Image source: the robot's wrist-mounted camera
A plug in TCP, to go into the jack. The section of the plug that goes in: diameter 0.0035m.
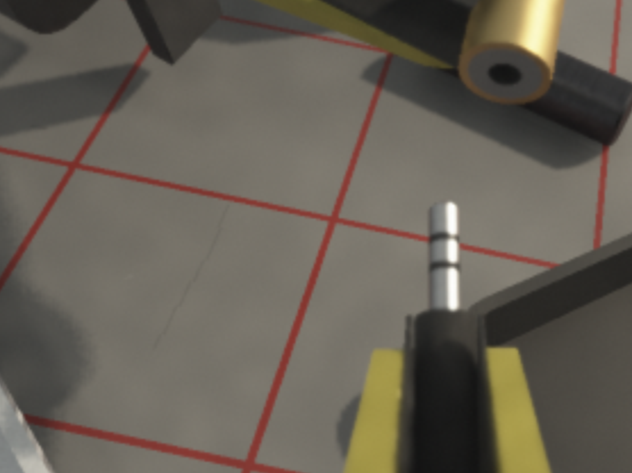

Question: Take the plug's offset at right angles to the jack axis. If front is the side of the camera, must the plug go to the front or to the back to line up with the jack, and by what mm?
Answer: To the front, 3.4 mm.
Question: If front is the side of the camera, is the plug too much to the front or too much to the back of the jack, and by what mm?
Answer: Too much to the back, 3.4 mm.
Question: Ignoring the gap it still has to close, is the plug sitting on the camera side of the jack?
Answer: No
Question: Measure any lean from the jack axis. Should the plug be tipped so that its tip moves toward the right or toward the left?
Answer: Its tip should move toward the right.
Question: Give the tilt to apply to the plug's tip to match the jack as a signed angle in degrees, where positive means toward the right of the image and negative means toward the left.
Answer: +11.1°
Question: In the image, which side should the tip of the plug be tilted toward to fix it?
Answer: Right
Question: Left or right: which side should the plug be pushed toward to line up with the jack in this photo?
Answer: right
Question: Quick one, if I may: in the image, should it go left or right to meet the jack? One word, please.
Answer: right
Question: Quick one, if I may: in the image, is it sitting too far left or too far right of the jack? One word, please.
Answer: left
